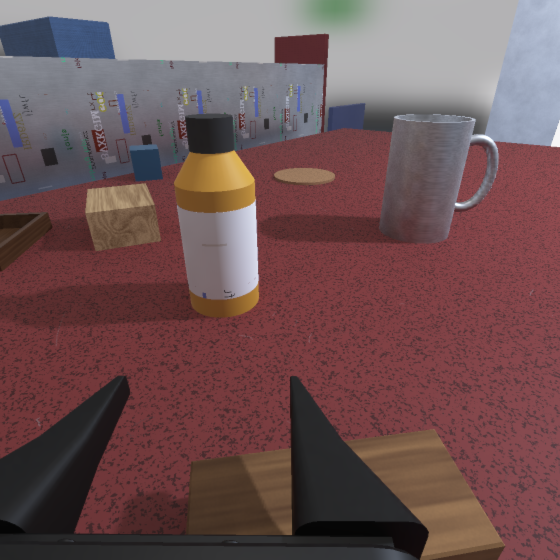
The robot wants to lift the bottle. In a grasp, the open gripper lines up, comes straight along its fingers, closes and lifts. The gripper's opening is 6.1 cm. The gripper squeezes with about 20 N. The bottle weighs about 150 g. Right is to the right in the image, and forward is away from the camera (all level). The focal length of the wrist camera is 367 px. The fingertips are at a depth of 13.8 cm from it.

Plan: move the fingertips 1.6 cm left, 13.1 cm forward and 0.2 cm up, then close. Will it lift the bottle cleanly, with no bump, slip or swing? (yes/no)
yes

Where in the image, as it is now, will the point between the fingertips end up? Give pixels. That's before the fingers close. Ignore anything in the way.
(217, 241)

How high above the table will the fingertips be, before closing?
4.9 cm

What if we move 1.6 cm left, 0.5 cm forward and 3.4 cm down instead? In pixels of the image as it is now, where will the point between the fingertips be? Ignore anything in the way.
(181, 434)

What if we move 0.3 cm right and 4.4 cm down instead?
(225, 457)
